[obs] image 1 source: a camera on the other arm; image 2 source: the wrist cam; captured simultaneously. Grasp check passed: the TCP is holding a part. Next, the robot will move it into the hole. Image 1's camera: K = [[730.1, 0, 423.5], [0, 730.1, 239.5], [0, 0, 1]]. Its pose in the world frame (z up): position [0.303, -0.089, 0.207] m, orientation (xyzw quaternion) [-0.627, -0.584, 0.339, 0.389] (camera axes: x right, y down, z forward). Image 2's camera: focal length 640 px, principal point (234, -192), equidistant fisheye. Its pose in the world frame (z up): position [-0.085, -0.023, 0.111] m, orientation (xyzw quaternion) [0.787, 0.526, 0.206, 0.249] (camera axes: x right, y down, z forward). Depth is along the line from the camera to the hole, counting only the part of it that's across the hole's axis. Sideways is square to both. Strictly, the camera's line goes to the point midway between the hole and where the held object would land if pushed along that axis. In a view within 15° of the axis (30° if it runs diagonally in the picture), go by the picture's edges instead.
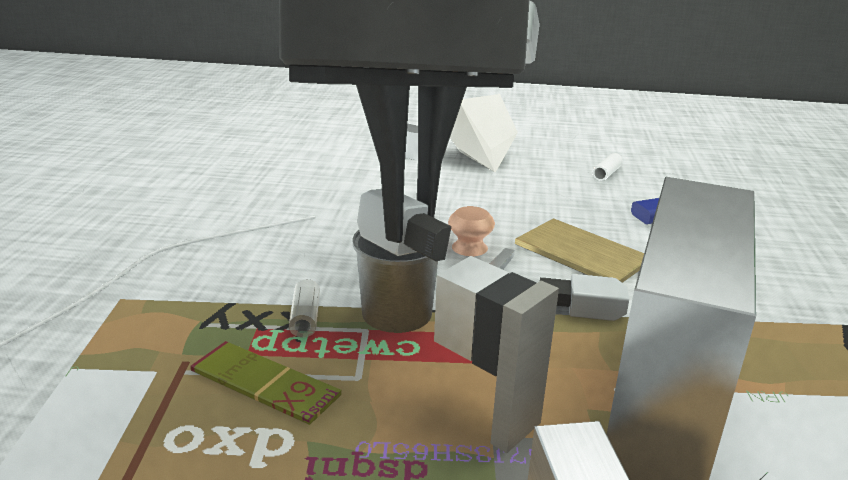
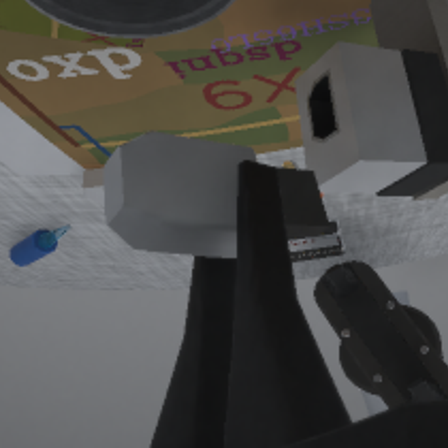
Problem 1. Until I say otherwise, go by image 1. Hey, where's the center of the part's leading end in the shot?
(441, 244)
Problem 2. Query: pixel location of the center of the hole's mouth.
(451, 303)
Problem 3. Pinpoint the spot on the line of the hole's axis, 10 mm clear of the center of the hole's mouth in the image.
(432, 294)
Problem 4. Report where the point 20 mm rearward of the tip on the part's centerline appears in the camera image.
(406, 227)
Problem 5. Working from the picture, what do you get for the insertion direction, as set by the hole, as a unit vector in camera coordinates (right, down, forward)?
[0.75, 0.33, -0.58]
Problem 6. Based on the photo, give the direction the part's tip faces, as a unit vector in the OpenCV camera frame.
[0.70, 0.35, -0.62]
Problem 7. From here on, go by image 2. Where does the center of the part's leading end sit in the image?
(311, 207)
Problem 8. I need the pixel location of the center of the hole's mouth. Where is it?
(321, 109)
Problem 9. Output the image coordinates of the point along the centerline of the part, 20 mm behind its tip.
(229, 201)
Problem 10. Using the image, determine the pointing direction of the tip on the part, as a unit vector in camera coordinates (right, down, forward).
[0.87, 0.35, 0.34]
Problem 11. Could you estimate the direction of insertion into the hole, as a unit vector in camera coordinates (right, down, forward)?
[0.90, 0.31, 0.30]
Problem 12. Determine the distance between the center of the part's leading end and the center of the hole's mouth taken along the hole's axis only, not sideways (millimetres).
6.1
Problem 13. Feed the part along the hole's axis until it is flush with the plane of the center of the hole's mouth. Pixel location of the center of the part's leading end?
(335, 208)
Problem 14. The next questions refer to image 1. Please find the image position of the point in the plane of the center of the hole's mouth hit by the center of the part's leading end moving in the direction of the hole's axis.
(453, 249)
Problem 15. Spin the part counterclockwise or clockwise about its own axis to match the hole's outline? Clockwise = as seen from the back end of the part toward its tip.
Clockwise
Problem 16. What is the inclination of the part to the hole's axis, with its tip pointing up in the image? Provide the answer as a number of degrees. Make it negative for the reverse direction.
-2
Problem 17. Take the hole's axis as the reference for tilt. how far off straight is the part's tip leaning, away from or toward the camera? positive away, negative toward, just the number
-3°
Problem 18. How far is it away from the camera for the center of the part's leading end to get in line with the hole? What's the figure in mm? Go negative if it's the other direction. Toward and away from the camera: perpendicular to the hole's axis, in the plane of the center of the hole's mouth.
15.6
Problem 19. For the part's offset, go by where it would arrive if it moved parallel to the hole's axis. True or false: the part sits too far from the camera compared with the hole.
False
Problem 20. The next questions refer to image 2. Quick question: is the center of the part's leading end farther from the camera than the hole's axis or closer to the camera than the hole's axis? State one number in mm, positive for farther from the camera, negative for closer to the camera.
-9.7
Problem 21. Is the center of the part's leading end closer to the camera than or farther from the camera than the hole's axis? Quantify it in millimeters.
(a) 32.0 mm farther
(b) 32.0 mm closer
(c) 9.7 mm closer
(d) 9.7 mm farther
c
